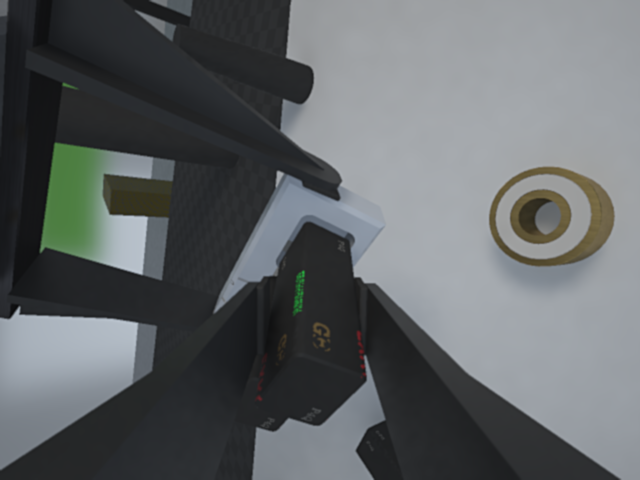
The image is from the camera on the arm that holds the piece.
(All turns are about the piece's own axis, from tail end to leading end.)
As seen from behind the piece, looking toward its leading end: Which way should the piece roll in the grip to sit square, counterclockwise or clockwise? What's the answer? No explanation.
Counterclockwise
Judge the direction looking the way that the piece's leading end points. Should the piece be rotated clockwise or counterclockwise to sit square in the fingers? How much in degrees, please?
28° counterclockwise
